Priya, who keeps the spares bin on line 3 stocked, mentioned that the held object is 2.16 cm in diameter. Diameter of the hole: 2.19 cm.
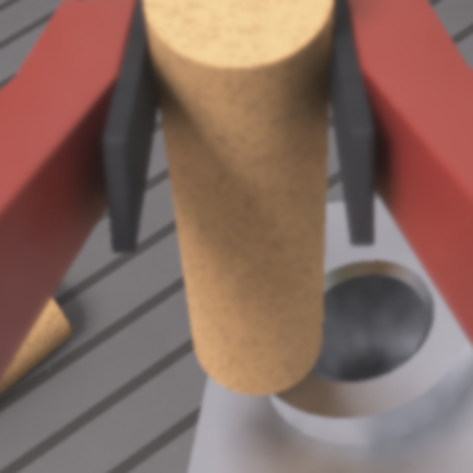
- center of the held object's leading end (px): (257,334)
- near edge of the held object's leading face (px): (278,392)
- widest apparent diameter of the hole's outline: 131 px
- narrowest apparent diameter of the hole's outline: 101 px
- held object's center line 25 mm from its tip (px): (253,264)
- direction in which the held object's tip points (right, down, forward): [0.04, 0.59, 0.81]
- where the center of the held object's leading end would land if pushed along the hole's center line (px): (264,348)
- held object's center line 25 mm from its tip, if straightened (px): (209,236)
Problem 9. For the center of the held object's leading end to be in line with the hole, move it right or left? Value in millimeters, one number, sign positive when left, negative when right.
-16.5
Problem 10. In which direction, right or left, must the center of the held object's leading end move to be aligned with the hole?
right
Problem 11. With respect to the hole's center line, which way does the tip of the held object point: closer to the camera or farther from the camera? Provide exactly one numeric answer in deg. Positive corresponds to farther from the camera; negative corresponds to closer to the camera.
18.6
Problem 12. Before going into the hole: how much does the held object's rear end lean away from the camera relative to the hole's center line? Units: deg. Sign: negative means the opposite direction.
-18.6
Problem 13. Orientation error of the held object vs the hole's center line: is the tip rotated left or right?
left
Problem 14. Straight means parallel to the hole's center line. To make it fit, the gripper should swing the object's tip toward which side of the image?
Right
